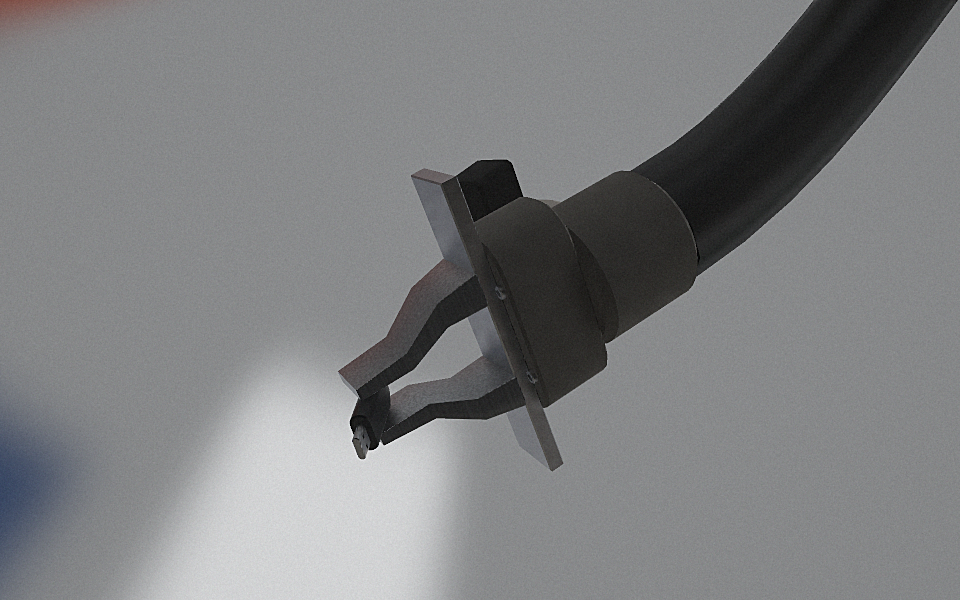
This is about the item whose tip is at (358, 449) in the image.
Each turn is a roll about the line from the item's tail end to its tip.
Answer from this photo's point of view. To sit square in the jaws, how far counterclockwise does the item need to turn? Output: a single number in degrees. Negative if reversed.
+6
